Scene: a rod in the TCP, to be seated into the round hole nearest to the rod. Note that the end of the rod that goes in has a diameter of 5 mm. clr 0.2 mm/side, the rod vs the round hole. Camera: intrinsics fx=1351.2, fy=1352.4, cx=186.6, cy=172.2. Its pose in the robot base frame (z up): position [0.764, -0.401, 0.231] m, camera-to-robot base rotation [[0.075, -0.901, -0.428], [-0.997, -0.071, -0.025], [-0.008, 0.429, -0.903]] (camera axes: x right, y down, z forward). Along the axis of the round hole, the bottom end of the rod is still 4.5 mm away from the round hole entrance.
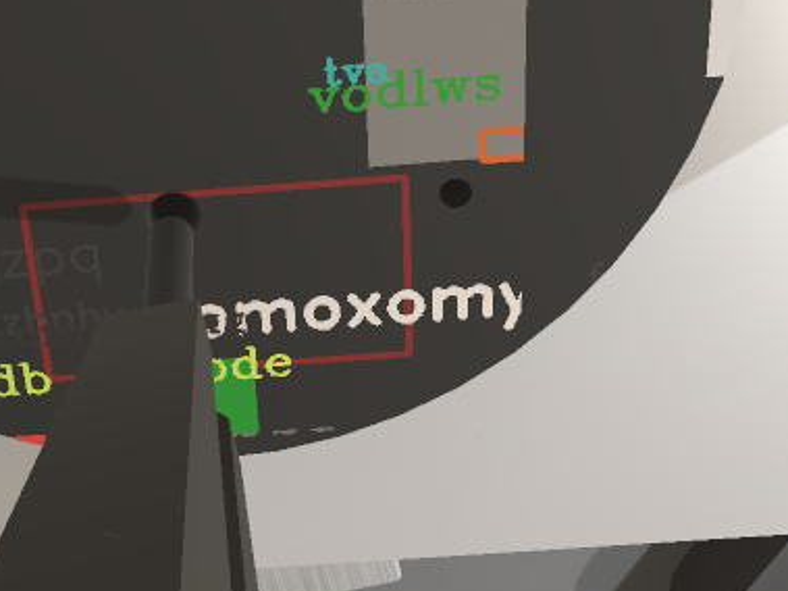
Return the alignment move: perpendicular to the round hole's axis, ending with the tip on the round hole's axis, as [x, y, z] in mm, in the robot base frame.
[-0.1, 0.0, 0.0]
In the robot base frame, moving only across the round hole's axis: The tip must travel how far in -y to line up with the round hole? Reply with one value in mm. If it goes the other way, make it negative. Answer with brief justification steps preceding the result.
Move right ≈ 0.0 mm, along [0.04, -1.00, 0.00]
Move away from the camera ≈ 0.1 mm, along [-1.00, -0.04, 0.00]
y: 0.0 × -1.0 + 0.1 × -0.04 = 0.0 mm
So: 0.0
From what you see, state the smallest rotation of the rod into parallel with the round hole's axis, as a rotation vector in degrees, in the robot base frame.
[0, 4, 0]
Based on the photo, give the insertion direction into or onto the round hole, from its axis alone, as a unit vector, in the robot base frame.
[0.00, 0.00, -1.00]
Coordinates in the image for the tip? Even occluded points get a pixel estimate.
[171, 231]
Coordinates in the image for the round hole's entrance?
[172, 215]
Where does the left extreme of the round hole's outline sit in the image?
[149, 214]
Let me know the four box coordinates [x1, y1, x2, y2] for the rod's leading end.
[155, 218, 187, 245]
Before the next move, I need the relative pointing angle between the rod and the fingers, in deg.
5
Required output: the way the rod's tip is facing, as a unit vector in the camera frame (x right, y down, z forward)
[0.02, -0.50, 0.87]
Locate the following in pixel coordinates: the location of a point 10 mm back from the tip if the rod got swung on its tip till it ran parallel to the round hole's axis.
[169, 275]
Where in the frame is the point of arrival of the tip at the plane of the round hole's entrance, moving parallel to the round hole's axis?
[172, 214]
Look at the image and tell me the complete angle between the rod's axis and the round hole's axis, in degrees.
4
